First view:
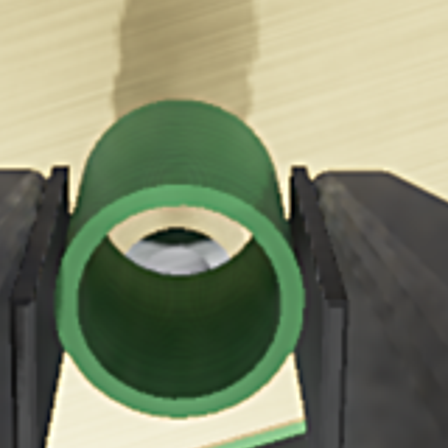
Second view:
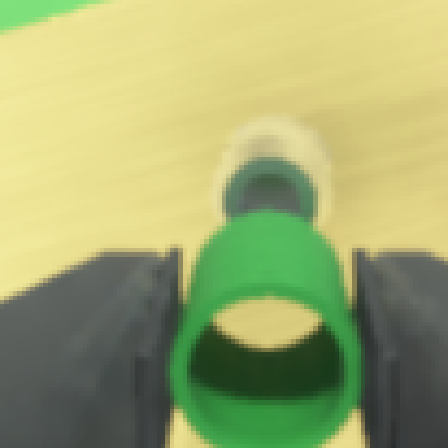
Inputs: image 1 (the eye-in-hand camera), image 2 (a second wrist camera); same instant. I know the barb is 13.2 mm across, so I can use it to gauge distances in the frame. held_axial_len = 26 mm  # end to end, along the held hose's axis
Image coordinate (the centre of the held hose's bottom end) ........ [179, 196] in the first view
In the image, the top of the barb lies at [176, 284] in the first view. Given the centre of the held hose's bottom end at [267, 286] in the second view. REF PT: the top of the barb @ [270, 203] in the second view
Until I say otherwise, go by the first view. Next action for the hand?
Swing the held hose's tail end 2° right, pivoting on its leading end. Move the held hose 1.2 mm left and 8.4 mm to the far side. Then guide it straight on.
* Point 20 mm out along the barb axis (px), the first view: [186, 377]
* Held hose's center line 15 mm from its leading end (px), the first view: [179, 253]
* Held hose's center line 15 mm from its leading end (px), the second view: [267, 333]
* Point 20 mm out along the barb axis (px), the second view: [260, 254]
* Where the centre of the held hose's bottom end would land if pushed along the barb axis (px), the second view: [268, 280]
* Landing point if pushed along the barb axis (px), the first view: [178, 188]
